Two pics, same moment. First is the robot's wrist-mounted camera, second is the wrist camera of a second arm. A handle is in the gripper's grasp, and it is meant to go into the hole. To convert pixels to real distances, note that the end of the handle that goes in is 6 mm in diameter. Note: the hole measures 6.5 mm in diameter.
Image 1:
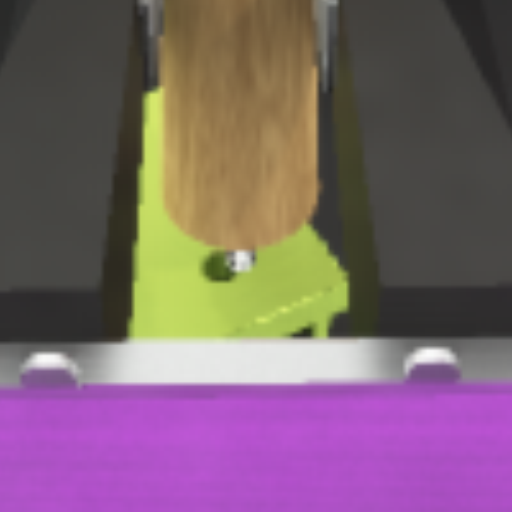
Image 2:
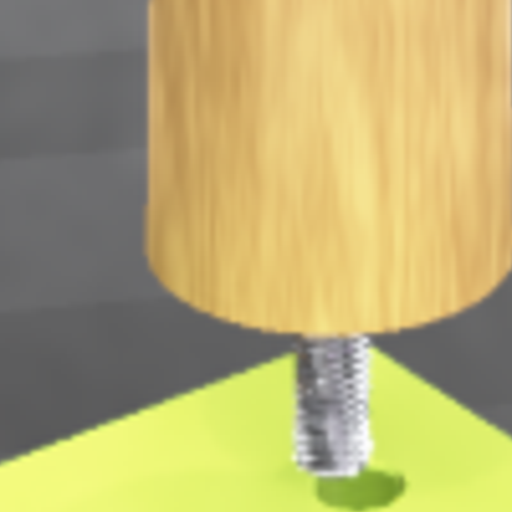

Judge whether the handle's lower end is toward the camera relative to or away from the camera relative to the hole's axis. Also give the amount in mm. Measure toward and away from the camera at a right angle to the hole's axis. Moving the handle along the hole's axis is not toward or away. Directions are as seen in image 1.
away, 1.3 mm
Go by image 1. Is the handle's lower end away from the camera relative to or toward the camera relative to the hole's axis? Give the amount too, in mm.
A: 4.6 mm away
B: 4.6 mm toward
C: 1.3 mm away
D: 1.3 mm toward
C
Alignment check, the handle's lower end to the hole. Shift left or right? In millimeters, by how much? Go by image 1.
left, 3.6 mm
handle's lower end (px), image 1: [240, 259]
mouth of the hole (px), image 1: [220, 266]
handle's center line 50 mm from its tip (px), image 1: [239, 55]
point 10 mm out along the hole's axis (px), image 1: [219, 229]
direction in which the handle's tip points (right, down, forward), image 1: [0.00, 0.80, 0.60]
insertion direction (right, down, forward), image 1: [0.00, 0.80, 0.60]
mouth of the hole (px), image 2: [358, 484]
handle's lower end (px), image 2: [332, 459]
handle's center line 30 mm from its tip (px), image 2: [330, 111]
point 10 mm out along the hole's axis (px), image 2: [358, 373]
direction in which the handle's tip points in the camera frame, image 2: [-0.01, 0.85, 0.52]
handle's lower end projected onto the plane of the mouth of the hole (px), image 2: [332, 461]
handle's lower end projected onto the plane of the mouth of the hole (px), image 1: [240, 259]
